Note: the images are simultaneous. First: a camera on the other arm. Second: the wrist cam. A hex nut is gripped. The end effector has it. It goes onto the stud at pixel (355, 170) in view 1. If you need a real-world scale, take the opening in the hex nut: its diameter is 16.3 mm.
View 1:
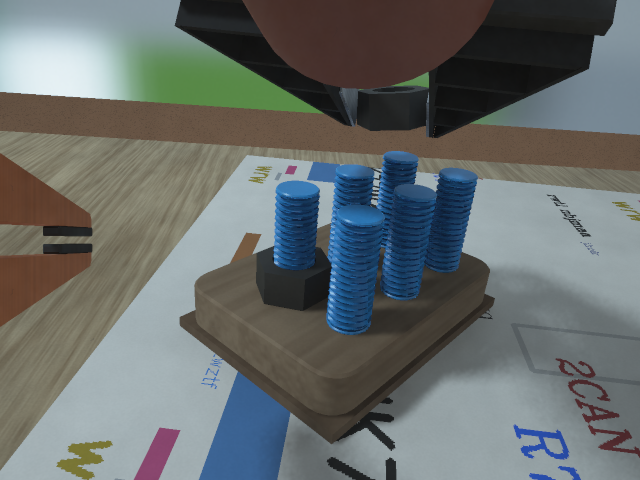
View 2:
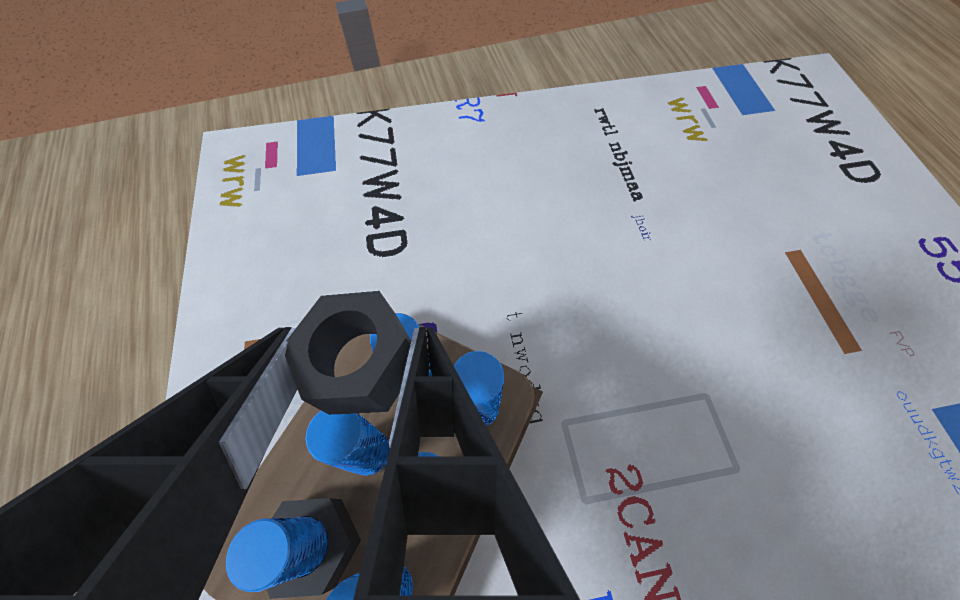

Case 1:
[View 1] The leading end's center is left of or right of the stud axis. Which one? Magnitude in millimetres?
Right, 12.8 mm
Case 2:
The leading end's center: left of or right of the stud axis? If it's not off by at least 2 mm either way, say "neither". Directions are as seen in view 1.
Right
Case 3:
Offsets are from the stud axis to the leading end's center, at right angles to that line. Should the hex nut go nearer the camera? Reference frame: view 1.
Yes
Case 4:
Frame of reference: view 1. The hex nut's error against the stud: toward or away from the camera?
Away
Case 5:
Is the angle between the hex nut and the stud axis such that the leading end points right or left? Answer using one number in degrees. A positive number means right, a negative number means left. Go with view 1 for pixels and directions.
8
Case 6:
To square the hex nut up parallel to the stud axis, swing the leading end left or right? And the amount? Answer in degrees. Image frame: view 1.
Left, 8°
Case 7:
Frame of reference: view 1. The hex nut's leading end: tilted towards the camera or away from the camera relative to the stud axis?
Towards
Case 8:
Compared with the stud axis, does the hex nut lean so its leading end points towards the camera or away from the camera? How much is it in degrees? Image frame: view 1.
Towards, 3°
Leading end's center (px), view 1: (393, 124)
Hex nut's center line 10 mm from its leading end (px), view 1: (393, 99)
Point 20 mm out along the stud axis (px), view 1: (360, 119)
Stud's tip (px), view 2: (333, 433)
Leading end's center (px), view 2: (364, 363)
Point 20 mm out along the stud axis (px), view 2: (307, 418)
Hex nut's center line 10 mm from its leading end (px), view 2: (348, 348)
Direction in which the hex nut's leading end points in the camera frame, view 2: [0.14, 0.47, 0.87]
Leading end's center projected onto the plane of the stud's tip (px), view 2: (378, 380)
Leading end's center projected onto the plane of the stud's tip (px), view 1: (388, 163)
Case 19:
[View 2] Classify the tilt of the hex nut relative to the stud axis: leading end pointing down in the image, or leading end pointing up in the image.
Down
